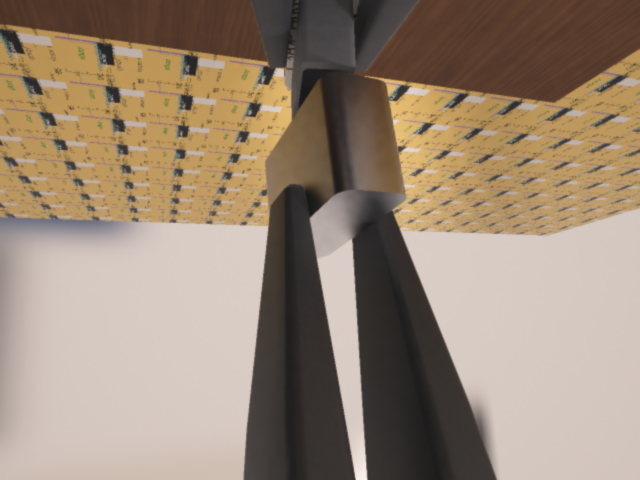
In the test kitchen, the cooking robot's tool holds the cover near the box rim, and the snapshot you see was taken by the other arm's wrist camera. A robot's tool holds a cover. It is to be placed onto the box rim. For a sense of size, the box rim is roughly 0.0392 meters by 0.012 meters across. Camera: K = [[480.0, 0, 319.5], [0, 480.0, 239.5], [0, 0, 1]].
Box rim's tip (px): (319, 108)
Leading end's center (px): (318, 128)
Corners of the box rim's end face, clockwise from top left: (300, 61), (357, 64), (332, 141), (291, 140)
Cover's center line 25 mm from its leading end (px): (330, 223)
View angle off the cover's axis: 59°
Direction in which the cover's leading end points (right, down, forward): [-0.11, -0.94, 0.31]
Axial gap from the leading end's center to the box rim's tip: 5.6 mm
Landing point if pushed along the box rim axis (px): (318, 108)

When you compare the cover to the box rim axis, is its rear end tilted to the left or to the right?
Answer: Right

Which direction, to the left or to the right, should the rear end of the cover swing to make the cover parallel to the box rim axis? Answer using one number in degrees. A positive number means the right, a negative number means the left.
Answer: -5

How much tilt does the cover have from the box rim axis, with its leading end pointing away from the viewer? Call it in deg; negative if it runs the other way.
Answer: 5

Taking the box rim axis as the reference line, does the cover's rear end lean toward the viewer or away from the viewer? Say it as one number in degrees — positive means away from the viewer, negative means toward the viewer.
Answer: -5

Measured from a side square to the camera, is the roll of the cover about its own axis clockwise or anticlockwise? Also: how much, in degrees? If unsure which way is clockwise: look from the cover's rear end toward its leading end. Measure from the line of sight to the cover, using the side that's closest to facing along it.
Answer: Clockwise, 28°

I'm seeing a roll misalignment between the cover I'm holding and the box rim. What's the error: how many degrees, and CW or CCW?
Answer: 18° CW

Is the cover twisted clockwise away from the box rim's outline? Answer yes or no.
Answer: Yes
